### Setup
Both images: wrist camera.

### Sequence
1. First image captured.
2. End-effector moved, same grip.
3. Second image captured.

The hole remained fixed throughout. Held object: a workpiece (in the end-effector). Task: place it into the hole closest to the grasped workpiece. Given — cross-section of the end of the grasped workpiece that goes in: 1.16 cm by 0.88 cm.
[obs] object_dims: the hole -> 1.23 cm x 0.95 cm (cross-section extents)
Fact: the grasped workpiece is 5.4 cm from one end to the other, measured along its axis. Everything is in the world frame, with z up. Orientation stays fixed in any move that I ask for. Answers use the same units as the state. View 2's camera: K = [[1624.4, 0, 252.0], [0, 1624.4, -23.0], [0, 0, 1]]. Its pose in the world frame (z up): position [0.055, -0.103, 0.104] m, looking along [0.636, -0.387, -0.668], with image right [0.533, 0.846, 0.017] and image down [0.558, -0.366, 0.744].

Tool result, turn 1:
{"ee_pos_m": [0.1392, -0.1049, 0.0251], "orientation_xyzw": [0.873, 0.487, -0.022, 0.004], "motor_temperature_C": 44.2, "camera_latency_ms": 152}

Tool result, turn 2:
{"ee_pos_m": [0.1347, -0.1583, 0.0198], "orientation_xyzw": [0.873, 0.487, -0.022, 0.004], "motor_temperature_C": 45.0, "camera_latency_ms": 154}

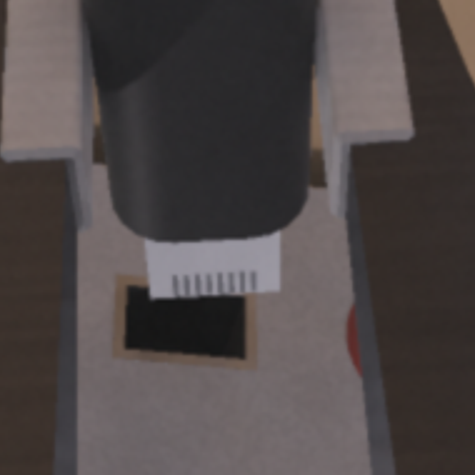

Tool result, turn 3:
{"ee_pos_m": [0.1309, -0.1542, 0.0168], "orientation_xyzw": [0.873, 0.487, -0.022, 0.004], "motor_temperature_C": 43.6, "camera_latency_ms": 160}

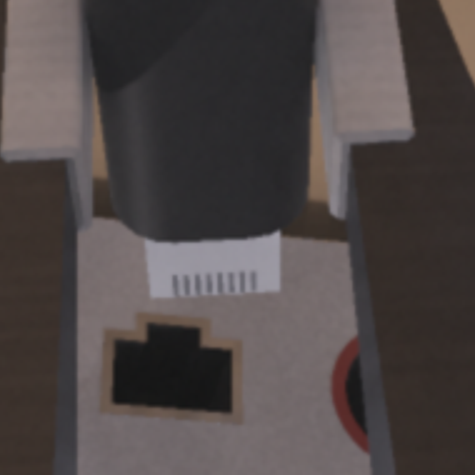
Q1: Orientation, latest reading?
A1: [0.873, 0.487, -0.022, 0.004]
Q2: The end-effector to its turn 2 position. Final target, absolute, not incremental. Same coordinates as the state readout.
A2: [0.1347, -0.1583, 0.0198]
